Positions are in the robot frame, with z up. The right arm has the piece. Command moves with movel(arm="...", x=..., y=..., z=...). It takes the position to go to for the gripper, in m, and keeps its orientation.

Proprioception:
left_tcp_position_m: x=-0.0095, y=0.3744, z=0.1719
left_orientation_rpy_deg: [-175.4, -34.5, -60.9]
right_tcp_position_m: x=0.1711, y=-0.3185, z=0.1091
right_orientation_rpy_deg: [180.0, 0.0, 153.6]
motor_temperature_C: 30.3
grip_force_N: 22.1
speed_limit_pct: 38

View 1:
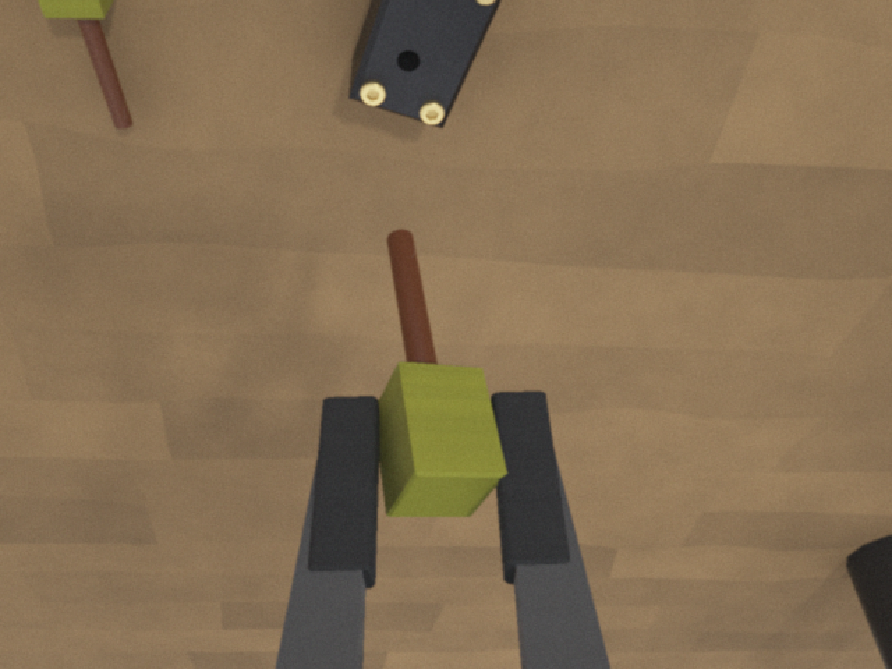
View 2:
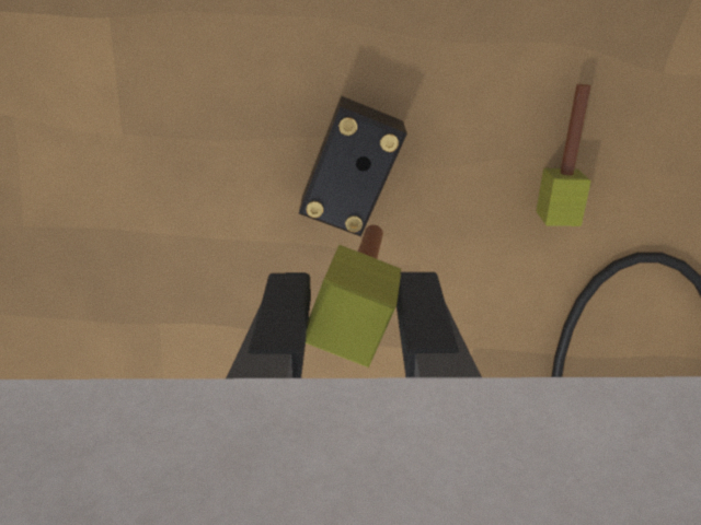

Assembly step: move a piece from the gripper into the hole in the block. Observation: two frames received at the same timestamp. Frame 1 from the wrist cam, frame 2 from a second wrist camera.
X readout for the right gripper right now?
0.1711
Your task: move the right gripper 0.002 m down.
movel(arm="right", x=0.1711, y=-0.3185, z=0.1071)
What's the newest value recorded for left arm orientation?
[-175.4, -34.5, -60.9]
